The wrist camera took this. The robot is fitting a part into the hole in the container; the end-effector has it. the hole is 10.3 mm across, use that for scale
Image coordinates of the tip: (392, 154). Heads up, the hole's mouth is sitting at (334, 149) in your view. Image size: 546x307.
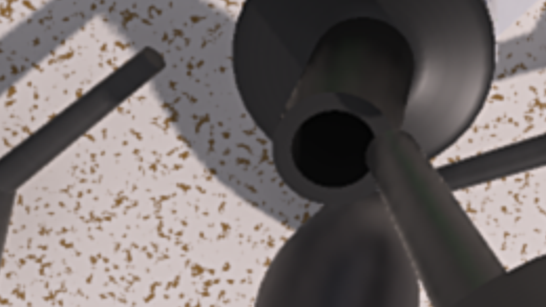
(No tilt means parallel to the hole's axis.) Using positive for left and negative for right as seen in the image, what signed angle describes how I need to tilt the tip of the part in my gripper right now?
-16°
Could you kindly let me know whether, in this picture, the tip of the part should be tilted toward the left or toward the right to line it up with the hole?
The tip should be tilted toward the right.
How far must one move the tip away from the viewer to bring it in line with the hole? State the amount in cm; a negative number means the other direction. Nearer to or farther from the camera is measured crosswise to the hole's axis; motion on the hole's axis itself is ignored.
0.40
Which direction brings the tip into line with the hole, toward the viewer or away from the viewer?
Away
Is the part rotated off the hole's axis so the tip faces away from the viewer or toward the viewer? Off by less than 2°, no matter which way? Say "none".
Away
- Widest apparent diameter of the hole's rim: 86 px
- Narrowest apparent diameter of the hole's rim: 78 px
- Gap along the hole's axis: 0.65 cm
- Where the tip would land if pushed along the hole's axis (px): (397, 131)
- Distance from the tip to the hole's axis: 0.78 cm
